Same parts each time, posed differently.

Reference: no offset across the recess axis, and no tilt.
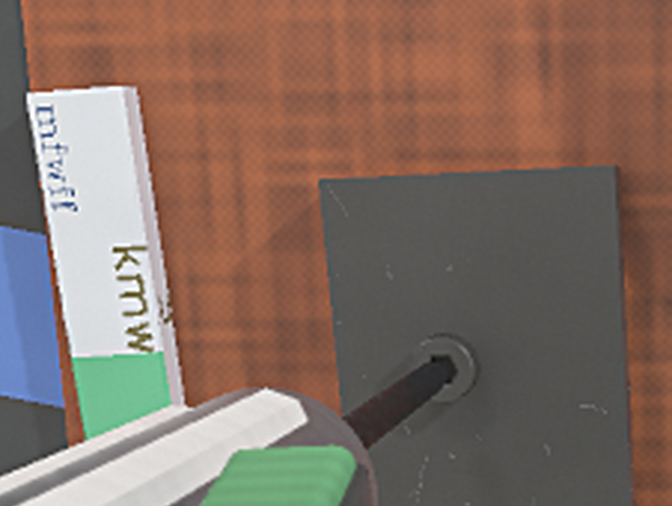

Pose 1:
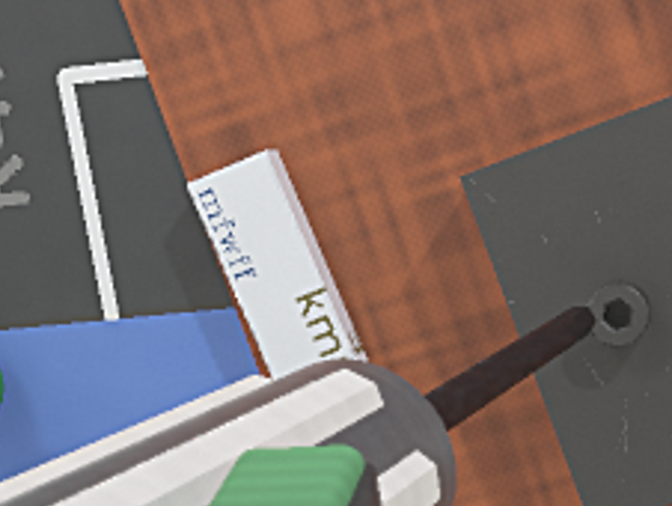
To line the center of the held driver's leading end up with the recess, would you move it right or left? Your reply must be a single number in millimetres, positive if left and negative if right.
-2.6
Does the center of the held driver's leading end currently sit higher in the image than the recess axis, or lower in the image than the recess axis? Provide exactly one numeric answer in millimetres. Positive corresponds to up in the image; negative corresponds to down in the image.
+2.0
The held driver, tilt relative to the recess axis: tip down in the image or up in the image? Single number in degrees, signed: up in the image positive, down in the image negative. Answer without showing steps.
+3
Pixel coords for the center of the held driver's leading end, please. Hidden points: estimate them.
[581, 320]
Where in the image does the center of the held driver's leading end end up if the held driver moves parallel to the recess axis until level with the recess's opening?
[601, 303]
